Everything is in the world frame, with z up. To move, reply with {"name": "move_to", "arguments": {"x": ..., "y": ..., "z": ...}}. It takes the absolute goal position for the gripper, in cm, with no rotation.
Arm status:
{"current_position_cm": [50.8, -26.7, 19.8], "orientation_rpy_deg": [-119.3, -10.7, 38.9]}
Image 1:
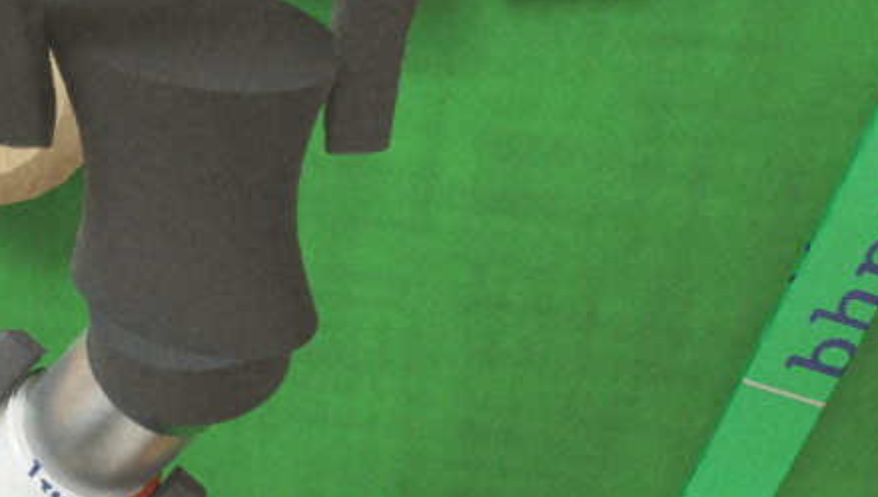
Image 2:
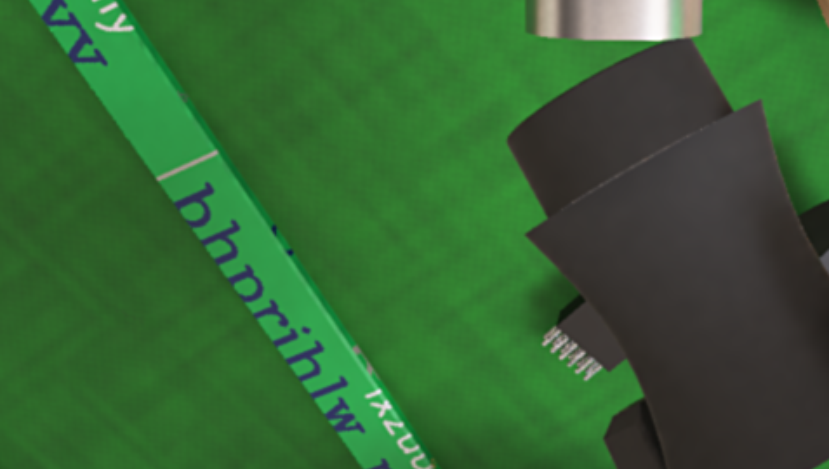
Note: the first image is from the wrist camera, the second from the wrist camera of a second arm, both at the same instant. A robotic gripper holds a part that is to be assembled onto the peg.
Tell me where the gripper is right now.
[50.8, -26.7, 19.8]
